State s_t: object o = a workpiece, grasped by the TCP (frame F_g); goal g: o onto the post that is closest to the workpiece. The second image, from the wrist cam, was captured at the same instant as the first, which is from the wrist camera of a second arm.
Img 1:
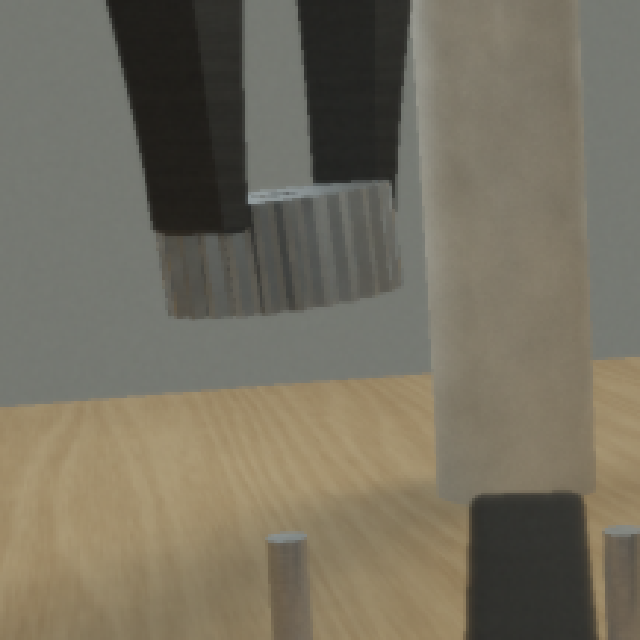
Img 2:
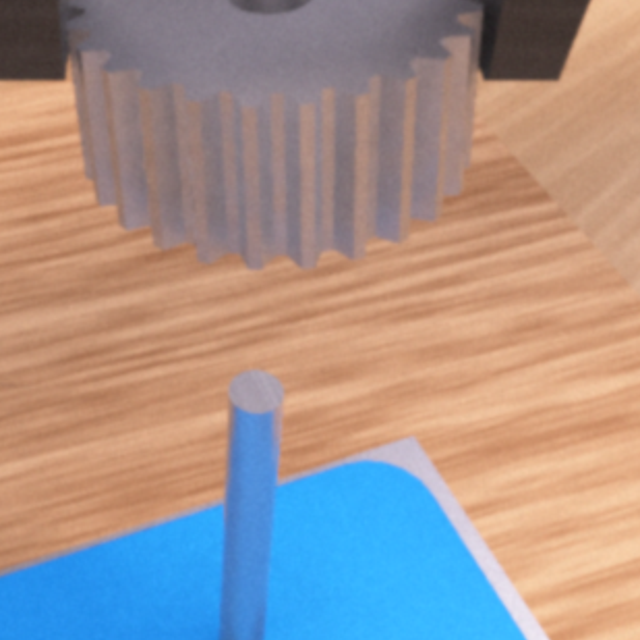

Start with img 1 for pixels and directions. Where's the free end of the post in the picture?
(286, 536)
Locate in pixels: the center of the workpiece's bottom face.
(287, 298)
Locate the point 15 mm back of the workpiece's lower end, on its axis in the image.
(274, 209)
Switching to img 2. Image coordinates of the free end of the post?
(256, 391)
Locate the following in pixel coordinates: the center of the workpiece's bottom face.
(274, 142)
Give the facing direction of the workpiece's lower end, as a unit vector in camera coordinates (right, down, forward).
[0.07, 0.85, 0.53]
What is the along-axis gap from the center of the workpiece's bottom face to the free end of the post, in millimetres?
41.7 mm
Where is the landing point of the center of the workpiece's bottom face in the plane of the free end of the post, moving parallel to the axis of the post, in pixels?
(257, 410)
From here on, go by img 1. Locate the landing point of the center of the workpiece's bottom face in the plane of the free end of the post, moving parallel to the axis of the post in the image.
(301, 538)
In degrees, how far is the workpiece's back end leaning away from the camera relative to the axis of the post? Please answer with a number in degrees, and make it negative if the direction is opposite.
-1.8
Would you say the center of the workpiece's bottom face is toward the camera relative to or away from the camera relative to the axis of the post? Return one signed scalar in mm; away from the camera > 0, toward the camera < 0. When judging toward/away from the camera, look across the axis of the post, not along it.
-1.8
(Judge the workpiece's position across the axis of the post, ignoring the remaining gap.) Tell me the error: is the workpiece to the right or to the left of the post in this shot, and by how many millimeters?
To the right, 2.5 millimeters
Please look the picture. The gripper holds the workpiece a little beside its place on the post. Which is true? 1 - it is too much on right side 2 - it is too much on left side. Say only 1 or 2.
1
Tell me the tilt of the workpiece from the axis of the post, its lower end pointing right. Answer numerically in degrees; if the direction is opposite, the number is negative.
+4.3
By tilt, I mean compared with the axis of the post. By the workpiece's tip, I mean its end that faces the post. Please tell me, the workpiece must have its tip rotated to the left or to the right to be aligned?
To the left.
